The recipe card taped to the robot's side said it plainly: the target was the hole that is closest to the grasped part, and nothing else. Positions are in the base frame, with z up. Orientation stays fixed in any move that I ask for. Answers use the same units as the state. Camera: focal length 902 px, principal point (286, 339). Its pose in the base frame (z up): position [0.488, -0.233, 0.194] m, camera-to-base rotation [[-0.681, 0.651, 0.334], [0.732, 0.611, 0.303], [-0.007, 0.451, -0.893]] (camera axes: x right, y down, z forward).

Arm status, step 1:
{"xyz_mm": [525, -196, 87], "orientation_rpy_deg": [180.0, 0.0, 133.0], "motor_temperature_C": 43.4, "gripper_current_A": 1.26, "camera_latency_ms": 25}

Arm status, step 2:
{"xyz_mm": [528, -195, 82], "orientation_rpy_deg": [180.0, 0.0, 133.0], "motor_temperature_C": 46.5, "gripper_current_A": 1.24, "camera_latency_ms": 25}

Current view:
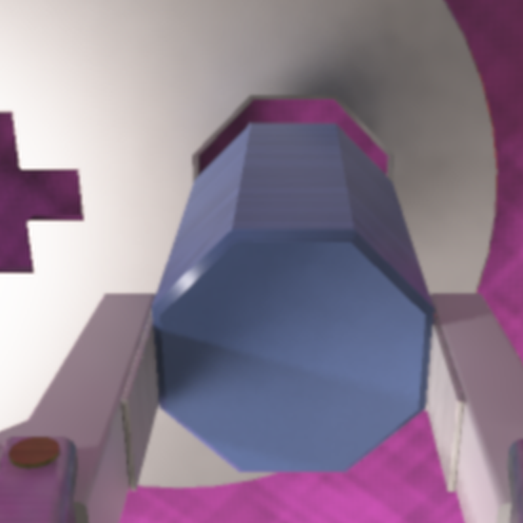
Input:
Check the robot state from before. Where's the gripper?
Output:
[528, -195, 82]

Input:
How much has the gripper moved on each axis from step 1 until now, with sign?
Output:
[3, 1, -5]

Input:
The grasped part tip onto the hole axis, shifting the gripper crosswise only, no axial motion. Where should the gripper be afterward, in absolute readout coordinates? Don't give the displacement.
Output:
[528, -195, 82]
